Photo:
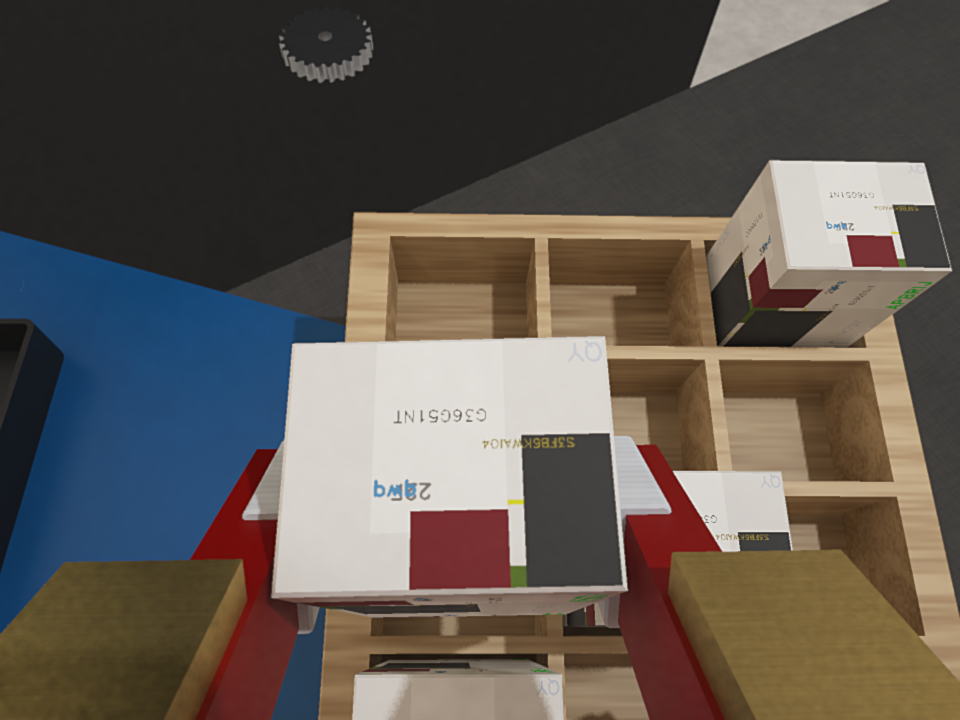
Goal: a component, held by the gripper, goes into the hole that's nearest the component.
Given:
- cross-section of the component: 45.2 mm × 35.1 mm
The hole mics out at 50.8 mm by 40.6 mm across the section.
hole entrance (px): (459, 563)
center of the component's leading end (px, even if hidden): (469, 540)
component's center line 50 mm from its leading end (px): (460, 504)
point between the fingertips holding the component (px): (458, 491)
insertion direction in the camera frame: [-0.03, 0.35, 0.94]
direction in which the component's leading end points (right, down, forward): [0.02, 0.36, 0.93]
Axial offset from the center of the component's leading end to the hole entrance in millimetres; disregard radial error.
Hard to tell when looking along the axis: probably 29 to 52 mm. A look from the side would settle it.
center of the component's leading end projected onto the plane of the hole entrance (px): (467, 556)
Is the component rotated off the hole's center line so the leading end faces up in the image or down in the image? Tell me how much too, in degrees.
down, 0.8 degrees
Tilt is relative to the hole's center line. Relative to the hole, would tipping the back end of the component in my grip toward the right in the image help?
Yes
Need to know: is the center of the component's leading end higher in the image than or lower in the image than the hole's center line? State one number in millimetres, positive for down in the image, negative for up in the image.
-2.0
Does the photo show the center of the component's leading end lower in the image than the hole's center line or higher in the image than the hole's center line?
higher
